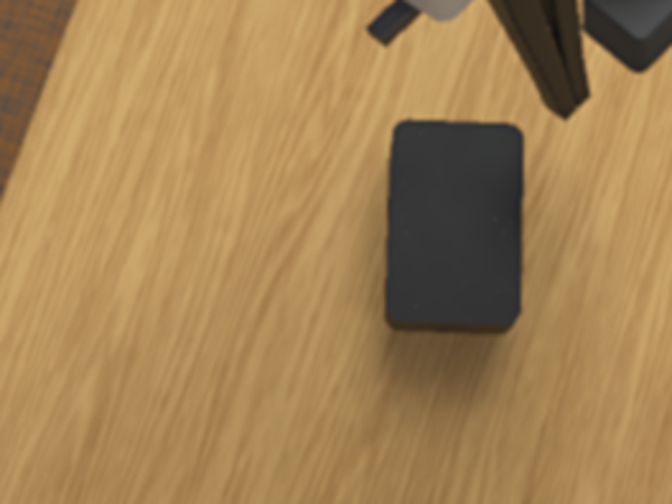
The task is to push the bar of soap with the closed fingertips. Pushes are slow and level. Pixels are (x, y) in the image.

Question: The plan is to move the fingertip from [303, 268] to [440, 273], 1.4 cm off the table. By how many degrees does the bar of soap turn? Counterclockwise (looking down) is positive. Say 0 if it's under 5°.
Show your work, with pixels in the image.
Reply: In the image, it goes mostly right.
The center of mass is at [453, 227].
The push's line passes below the center of mass.
Pushing right, below the center of mass, turns it counterclockwise.
Answer: 26
